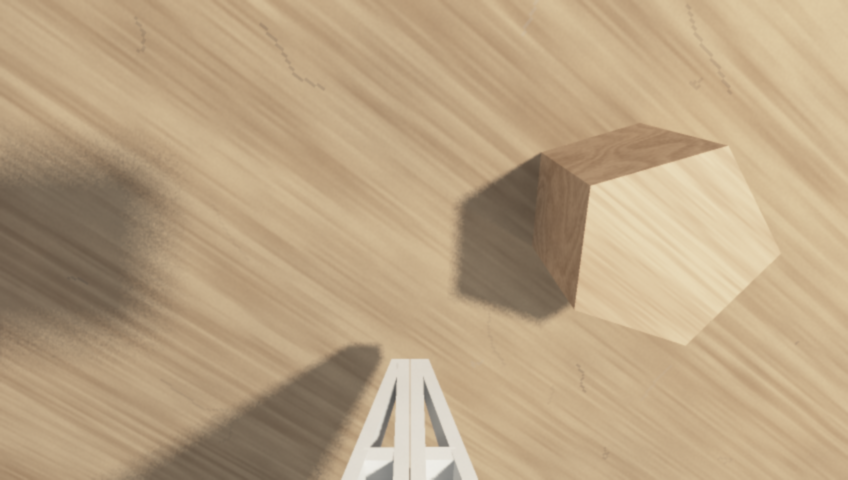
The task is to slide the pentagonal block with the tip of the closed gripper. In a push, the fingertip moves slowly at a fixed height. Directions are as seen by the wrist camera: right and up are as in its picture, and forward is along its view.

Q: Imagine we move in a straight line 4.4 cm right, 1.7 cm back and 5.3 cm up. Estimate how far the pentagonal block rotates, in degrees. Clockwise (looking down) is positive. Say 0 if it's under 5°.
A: 25

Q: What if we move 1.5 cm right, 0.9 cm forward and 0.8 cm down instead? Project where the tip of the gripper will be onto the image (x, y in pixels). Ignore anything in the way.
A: (467, 388)

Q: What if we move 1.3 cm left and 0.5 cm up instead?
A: (357, 346)

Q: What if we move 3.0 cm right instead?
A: (530, 366)

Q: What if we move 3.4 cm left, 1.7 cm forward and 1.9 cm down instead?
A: (292, 420)
